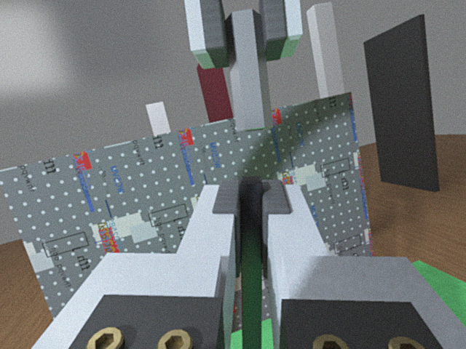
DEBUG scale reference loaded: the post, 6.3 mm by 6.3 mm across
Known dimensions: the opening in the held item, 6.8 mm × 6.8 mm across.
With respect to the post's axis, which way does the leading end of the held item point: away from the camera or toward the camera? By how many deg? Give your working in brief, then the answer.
If it were straight, the held item would be seen about 85° from end-on
It's seen about 94° from end-on
Its back end leans 94 - 85 = 9° away from the camera, so its leading end points toward the camera
Final answer: 9° toward

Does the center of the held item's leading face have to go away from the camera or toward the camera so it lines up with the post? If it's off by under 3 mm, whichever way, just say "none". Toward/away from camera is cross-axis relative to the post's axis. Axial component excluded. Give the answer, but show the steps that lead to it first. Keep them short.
Leading end at [254, 130], post at [250, 178]
Gap along the axis ≈ 11.4 mm
Pushed straight on, it lands at [254, 160]
Its miss has a component of 17.8 px away from the camera
Scale that way ≈ 0.66 px/mm
Offset = 17.8 / 0.66 = 27.0 mm
Final answer: Toward

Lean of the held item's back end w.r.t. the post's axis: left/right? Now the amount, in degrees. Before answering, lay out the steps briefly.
Leading end at [254, 130]
30 mm back along its center line: [245, 46]
If it were straight, that would be at [254, 41]
The difference has a component of 9.1 px left
At about 2.85 px/mm, that's 9.1 / 2.85 = 3.2 mm
Its back end leans asin(3.2 / 30) = 6° that way, so its leading end points right
Final answer: 6° left
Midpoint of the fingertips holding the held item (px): [246, 55]
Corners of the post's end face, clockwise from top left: [241, 176], [259, 176], [260, 180], [241, 180]
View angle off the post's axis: 75°
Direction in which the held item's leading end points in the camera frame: [0.12, 0.99, 0.09]
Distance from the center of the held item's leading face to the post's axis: 27.0 mm
